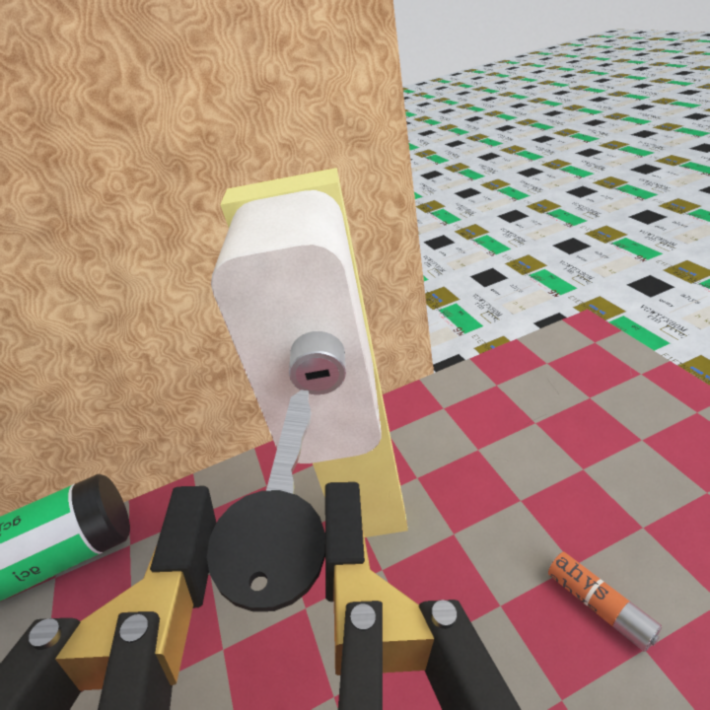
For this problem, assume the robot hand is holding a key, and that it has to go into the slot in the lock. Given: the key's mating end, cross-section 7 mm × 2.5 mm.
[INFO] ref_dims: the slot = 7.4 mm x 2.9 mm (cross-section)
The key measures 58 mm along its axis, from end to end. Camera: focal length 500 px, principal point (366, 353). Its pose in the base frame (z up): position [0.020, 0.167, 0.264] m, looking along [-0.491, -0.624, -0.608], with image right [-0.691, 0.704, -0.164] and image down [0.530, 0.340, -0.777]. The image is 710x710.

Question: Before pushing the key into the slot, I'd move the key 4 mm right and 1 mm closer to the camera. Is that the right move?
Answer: Not yet. Tilt the key's back end 9° right and 12° closer to the camera, pivoting on its leading end. Twist it 12° counterclockwise, as seen from its back end. Then make that move, and push it straight in.
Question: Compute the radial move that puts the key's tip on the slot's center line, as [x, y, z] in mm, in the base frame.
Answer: [-2.8, 2.5, 0.3]
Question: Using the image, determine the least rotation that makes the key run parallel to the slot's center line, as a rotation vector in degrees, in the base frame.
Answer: [7, -6, 12]
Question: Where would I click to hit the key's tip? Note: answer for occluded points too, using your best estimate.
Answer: (305, 393)
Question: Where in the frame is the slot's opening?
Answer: (317, 374)
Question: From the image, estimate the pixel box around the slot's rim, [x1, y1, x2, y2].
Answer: [304, 368, 330, 380]
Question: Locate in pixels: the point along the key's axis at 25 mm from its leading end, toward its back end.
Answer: (286, 470)
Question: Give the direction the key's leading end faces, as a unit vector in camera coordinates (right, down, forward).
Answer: [0.11, -0.75, 0.66]
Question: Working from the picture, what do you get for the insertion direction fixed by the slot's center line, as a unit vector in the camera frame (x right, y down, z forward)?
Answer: [-0.07, -0.61, 0.79]
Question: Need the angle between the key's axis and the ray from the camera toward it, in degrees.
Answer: 55
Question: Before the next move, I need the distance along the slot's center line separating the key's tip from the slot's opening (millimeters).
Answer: 7
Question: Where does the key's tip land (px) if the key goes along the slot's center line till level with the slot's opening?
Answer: (305, 377)
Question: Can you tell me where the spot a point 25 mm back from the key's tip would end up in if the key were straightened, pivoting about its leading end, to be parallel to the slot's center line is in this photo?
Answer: (302, 459)
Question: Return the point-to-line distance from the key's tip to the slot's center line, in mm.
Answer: 4
